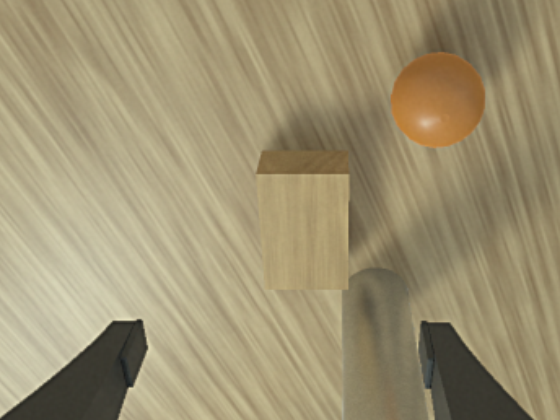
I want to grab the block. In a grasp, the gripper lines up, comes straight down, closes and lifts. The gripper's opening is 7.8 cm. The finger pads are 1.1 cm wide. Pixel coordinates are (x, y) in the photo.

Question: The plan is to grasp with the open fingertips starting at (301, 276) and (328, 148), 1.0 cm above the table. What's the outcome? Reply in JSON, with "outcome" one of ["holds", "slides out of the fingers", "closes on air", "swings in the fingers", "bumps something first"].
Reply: {"outcome": "holds"}
